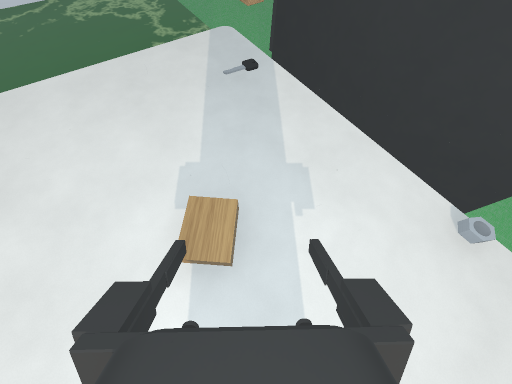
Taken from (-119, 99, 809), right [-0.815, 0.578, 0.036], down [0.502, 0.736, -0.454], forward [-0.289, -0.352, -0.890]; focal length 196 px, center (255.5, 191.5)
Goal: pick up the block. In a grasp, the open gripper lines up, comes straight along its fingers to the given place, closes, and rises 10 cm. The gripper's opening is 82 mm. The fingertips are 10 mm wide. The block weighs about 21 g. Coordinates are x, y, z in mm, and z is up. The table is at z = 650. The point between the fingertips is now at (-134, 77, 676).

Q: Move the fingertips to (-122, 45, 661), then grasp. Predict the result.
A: It's held firmly, and lifts cleanly.
